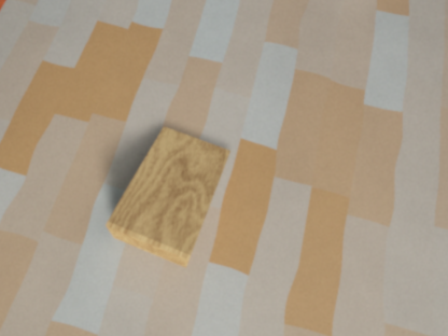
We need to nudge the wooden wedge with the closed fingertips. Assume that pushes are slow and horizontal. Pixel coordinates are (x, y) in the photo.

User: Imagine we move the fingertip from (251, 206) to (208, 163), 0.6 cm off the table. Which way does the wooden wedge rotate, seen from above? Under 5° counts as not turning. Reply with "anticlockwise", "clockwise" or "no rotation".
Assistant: anticlockwise
